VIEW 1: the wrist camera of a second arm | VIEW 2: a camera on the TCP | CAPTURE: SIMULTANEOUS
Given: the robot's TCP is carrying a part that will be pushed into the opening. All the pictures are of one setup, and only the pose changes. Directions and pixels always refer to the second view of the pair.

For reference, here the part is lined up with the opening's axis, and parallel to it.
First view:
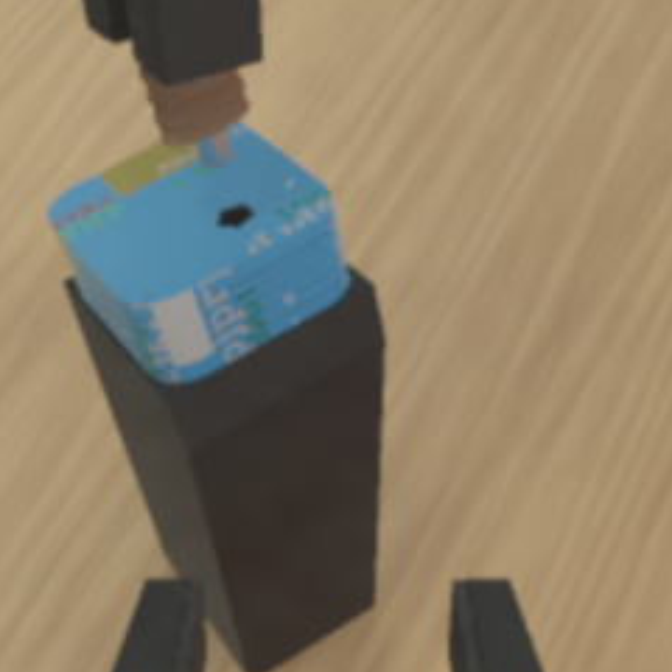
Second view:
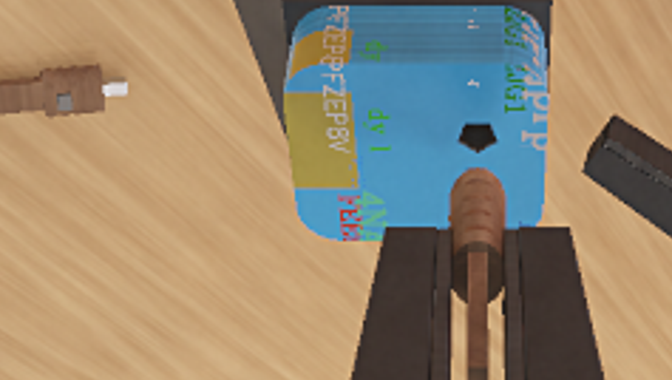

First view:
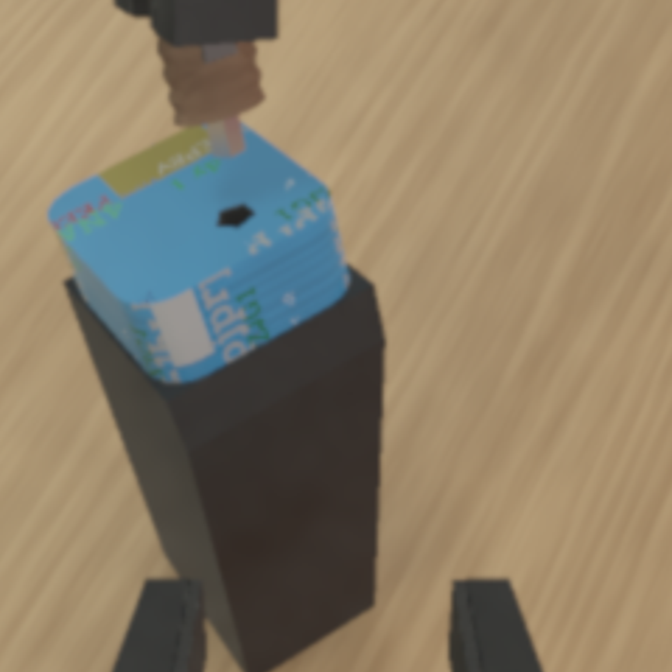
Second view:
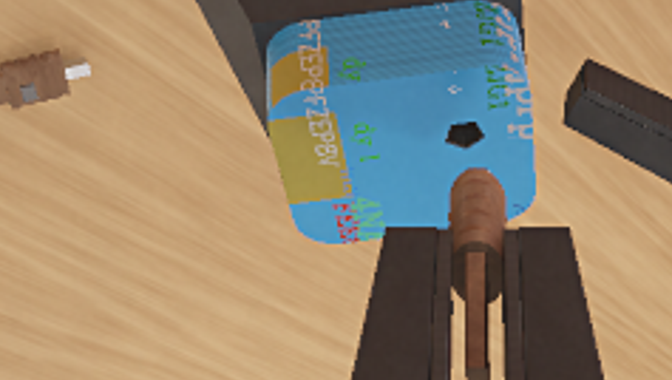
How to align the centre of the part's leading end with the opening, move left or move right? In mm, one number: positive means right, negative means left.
-0.9
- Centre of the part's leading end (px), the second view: (477, 176)
